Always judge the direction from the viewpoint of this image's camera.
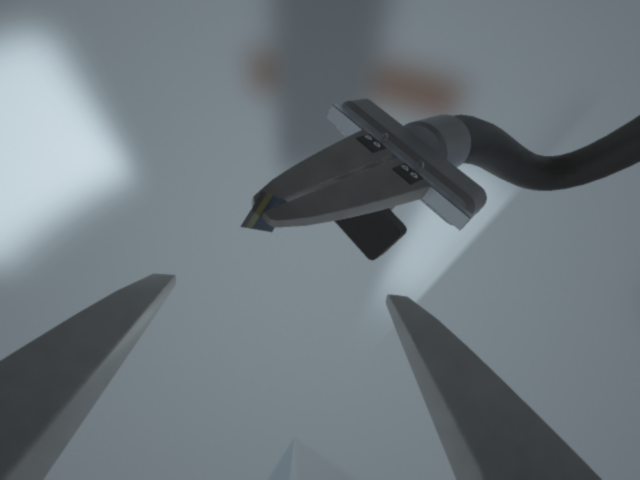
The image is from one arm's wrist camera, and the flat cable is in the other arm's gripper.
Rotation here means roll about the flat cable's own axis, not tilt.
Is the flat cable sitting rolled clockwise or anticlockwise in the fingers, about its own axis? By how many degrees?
9 deg anticlockwise
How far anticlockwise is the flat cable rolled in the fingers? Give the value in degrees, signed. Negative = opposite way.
9
